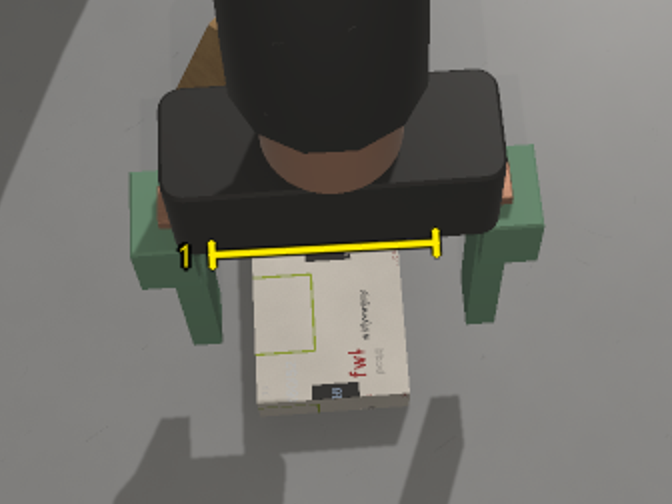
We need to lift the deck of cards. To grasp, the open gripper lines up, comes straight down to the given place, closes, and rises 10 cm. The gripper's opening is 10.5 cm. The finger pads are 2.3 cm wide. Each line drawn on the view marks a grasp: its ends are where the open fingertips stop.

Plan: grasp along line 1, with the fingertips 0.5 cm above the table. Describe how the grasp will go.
It's held firmly, and lifts cleanly.
